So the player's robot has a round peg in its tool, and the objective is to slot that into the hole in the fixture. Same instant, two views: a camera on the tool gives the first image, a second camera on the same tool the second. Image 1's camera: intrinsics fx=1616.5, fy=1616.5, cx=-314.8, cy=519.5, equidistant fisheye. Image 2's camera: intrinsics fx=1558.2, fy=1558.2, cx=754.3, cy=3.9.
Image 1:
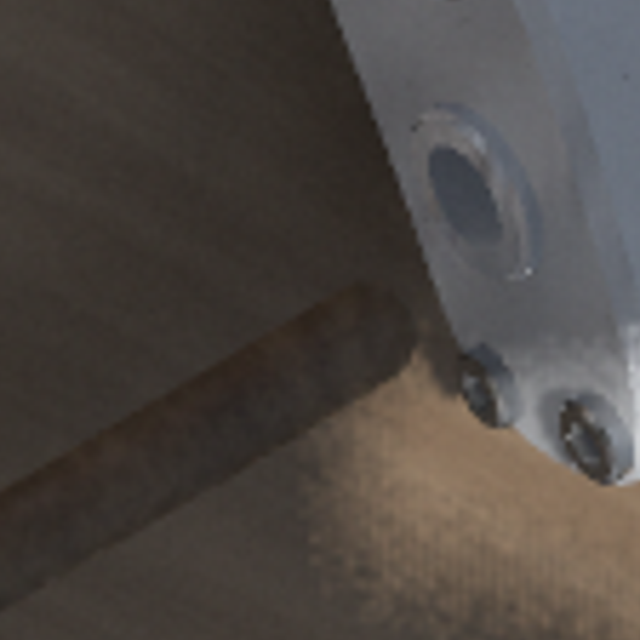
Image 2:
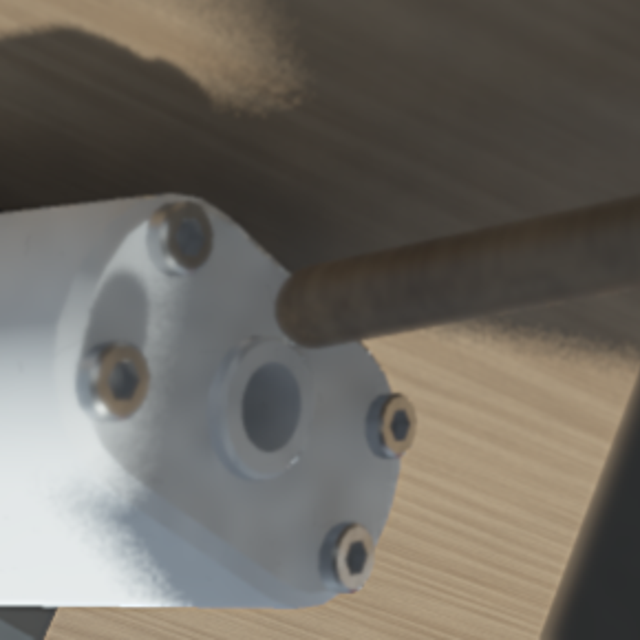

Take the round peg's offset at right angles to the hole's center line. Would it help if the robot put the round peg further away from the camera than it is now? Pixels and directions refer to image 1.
No

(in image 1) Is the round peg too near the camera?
No

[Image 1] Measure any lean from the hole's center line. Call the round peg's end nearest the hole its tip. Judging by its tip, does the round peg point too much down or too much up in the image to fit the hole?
up

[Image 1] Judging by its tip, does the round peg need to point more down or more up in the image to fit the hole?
down

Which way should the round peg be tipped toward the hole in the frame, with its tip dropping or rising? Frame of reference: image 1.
dropping

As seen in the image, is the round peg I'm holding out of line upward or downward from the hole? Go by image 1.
downward

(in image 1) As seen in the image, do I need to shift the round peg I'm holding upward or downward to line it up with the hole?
upward

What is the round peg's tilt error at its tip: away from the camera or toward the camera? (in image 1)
The tip is off by 5° toward the camera.
